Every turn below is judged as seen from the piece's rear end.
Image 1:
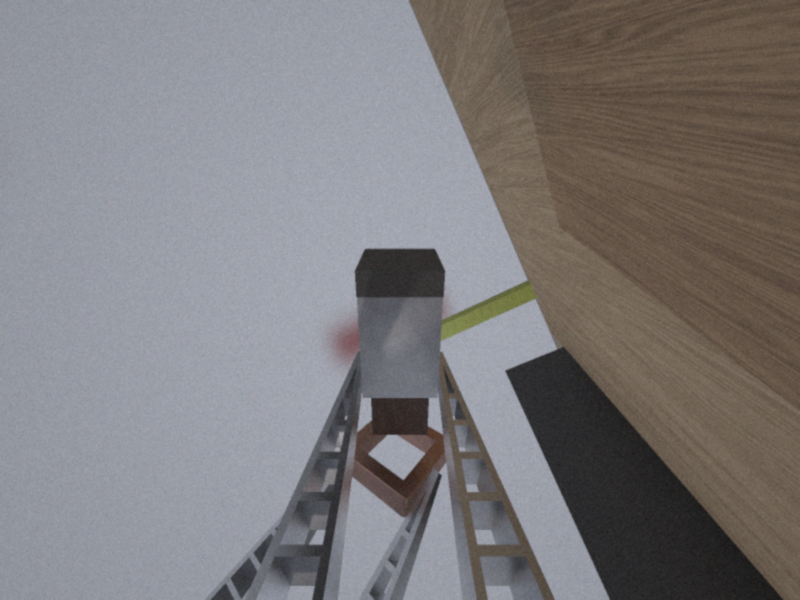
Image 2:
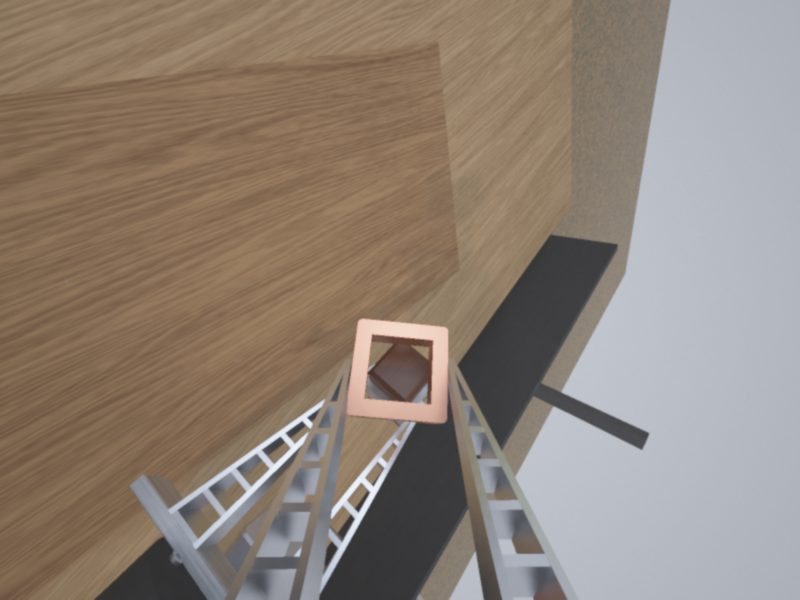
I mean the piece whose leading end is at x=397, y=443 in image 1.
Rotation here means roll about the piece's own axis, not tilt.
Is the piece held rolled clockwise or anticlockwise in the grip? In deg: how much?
clockwise, 5 deg
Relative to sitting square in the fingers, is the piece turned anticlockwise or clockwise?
clockwise
